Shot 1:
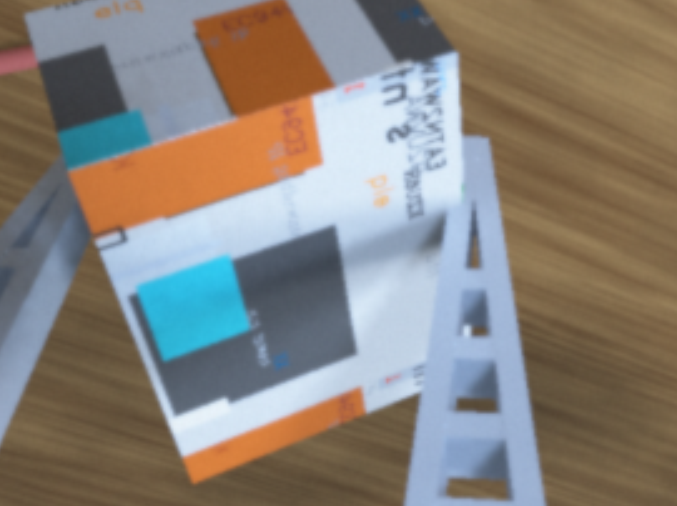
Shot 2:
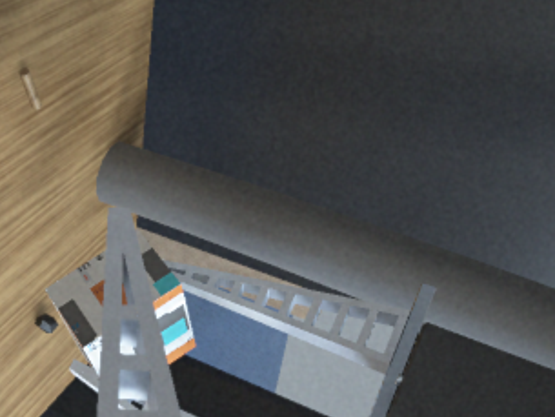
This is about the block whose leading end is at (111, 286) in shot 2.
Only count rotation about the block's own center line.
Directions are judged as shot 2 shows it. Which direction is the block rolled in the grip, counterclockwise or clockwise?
Clockwise

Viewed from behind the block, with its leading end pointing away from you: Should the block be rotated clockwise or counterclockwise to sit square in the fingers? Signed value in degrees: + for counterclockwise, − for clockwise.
-29.6
